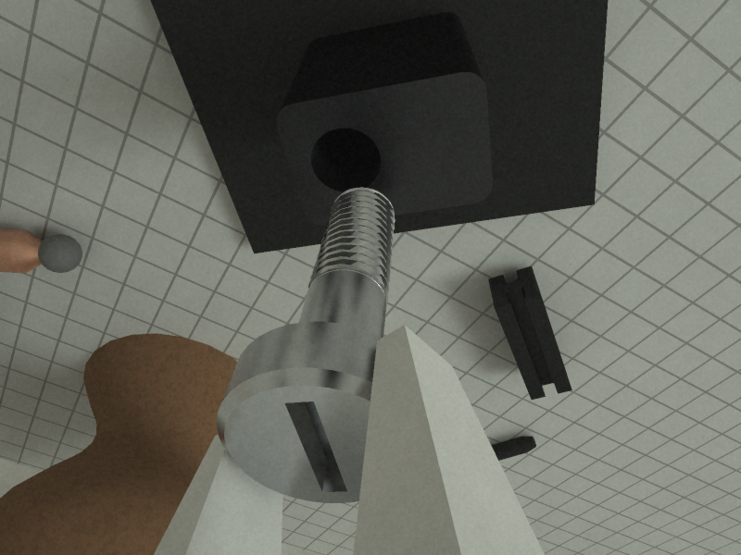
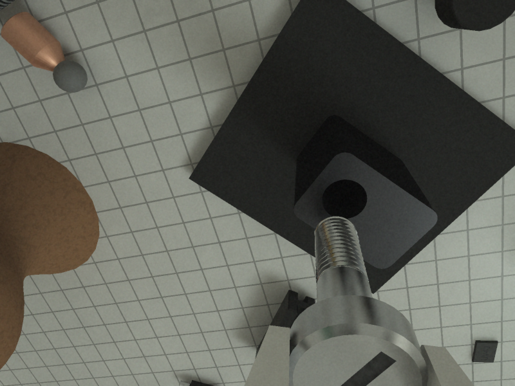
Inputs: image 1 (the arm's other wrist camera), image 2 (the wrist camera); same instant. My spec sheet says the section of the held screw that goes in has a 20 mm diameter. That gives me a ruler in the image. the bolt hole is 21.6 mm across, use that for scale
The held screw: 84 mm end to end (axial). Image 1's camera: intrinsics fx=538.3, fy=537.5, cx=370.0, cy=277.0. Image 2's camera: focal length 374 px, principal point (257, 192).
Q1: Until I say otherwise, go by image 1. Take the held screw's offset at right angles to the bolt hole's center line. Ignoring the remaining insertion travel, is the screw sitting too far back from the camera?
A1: Yes.

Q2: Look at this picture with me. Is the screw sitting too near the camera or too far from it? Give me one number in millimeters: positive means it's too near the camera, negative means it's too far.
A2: -10.9 mm

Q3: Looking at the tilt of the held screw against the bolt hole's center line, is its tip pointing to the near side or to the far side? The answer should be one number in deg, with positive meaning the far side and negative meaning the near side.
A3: +1

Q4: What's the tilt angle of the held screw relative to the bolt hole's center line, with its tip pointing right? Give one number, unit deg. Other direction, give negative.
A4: +3

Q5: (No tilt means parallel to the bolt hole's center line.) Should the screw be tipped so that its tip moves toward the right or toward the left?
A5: Its tip should move toward the left.
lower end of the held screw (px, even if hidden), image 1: (363, 214)
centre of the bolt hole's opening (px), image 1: (345, 161)
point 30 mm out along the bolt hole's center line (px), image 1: (337, 212)
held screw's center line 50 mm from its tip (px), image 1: (342, 323)
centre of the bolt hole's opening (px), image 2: (344, 199)
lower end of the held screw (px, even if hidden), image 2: (335, 233)
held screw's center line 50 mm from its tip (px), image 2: (344, 301)
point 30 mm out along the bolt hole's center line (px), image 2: (351, 232)
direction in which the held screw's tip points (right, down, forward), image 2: [0.12, -0.38, 0.92]
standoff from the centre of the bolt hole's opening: 11.6 mm
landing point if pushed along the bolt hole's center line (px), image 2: (333, 221)
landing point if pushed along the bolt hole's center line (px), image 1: (364, 195)
